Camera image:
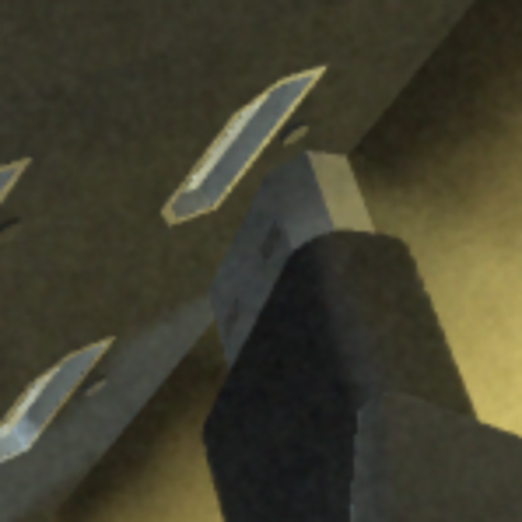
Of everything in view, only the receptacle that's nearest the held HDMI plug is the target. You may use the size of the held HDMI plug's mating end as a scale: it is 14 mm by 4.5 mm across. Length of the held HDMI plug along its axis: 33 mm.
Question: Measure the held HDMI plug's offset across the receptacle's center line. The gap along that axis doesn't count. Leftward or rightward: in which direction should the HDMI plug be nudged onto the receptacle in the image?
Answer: Rightward
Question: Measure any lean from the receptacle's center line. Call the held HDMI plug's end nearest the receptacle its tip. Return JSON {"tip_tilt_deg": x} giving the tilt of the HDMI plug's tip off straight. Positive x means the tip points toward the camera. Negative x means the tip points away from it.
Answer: {"tip_tilt_deg": -29}
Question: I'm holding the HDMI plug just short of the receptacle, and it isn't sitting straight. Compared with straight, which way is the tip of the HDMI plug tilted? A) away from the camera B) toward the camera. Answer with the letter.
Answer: A
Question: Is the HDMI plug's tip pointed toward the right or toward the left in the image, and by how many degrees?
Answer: Toward the right, 11°
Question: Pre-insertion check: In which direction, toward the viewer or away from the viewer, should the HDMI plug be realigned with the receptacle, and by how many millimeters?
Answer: Away from the viewer, 4.6 mm
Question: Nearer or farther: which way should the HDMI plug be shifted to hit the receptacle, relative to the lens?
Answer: Farther
